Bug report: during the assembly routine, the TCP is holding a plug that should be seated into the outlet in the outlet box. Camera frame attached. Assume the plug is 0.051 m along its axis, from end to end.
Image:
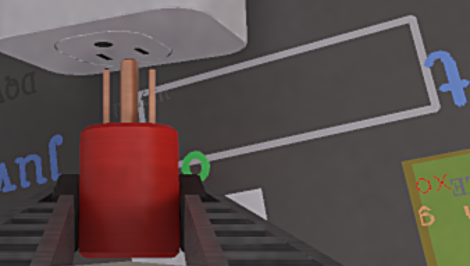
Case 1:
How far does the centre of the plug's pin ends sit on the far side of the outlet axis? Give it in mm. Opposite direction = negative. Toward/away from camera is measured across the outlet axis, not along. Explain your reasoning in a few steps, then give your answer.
Tip at [129, 66], outlet at [114, 49]
Gap along the axis ≈ 6.9 mm
Pushed straight in, it lands at [129, 42]
Its miss has a component of 7.6 px nearer to the camera
Scale that way ≈ 1.03 px/mm
Offset = 7.6 / 1.03 = 7.4 mm
Answer: -7.4
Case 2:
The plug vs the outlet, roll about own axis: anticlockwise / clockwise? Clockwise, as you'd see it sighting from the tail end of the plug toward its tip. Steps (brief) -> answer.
Across its tip, its midline runs from [103, 66] to [154, 66]
Matched to the outlet, that would run from [107, 69] to [152, 62]
So it's rolled about 29° clockwise
Answer: Clockwise
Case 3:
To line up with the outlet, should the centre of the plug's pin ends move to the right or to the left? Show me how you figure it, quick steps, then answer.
Tip at [129, 66], outlet at [114, 49]
Gap along the axis ≈ 6.9 mm
Pushed straight in, it lands at [129, 42]
Its miss has a component of 15.3 px to the right
Scale that way ≈ 3.51 px/mm
Offset = 15.3 / 3.51 = 4.4 mm
Answer: Left
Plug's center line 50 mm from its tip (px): [129, 252]
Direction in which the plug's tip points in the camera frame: [0.00, -0.97, 0.24]
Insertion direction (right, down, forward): [0.00, -0.97, 0.24]
